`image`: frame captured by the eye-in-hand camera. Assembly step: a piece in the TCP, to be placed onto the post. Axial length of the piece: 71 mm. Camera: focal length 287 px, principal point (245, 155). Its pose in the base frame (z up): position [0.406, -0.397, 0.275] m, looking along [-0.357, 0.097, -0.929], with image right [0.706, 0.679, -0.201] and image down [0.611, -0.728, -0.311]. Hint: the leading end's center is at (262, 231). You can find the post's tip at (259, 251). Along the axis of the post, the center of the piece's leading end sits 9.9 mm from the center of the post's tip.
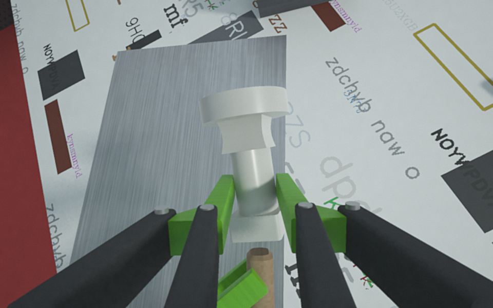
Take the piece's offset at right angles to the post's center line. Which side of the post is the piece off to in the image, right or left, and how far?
Right, 1.7 mm
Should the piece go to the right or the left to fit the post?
It should go to the left.
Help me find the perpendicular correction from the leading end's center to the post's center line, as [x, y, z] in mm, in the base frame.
[-0.8, -1.3, 1.5]
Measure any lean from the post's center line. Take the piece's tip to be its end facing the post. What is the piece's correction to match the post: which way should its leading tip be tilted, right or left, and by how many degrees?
Left, 6.5 degrees
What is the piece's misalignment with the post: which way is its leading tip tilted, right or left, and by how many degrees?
Right, 6.5 degrees
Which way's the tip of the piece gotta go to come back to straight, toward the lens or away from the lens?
Toward
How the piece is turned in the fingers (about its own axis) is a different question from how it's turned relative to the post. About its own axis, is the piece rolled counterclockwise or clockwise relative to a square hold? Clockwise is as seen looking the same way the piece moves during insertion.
clockwise
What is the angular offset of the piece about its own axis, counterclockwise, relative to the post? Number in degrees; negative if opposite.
-14.4
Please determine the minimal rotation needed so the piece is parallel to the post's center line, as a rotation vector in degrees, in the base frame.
[-6, -3, -5]
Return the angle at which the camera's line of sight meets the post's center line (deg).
74.8 degrees
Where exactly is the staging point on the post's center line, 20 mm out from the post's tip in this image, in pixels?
(258, 212)
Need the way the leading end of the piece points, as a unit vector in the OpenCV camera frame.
[0.14, 0.99, 0.03]
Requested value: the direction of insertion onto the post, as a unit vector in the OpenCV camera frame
[0.03, 1.00, -0.06]
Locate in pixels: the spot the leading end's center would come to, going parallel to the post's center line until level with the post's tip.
(262, 250)
